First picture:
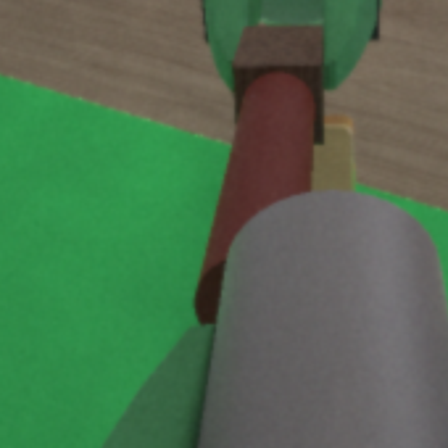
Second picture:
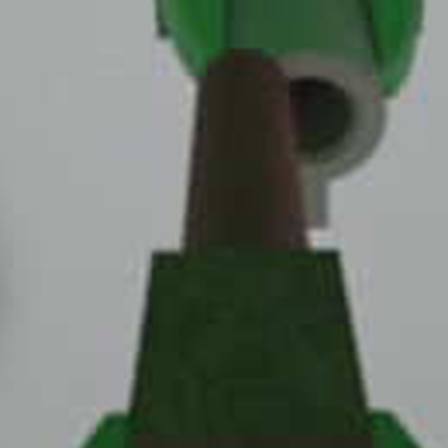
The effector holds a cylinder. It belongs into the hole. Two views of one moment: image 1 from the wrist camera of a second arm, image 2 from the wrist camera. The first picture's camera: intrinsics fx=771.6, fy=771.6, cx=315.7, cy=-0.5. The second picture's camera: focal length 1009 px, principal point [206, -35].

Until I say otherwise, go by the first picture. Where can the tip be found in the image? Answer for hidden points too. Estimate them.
[251, 305]
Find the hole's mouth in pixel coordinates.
[332, 273]
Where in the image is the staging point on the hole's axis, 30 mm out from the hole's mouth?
[330, 147]
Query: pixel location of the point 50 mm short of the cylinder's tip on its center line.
[272, 150]
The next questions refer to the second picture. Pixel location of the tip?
[242, 91]
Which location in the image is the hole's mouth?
[307, 120]
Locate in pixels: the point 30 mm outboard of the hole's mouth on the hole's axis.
[320, 222]
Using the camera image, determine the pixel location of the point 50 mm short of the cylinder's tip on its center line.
[245, 227]
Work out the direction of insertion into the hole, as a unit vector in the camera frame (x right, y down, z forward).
[0.02, -0.42, 0.91]
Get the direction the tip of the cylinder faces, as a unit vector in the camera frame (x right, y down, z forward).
[0.03, -0.26, 0.96]
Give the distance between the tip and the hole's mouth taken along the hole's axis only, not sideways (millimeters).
1.6 mm
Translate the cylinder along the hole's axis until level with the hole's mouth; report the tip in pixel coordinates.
[242, 86]
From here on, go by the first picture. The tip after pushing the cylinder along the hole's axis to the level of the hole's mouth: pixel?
[250, 313]
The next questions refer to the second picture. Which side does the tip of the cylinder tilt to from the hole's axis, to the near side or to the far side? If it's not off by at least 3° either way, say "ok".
far side
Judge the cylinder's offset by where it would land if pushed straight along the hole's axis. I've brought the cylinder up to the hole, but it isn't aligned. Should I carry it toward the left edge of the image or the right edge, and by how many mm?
The right edge, 11.9 mm
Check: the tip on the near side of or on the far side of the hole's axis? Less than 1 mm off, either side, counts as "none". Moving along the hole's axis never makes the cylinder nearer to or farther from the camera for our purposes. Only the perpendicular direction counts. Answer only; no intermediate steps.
near side
